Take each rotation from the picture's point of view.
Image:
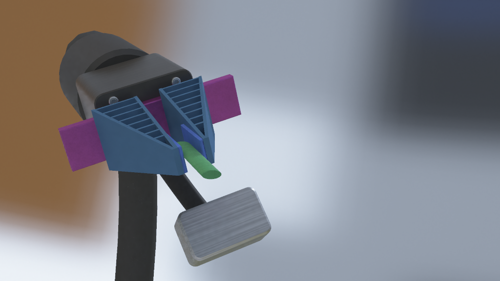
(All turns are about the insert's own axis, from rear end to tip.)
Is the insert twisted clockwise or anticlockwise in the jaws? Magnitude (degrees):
clockwise, 18°
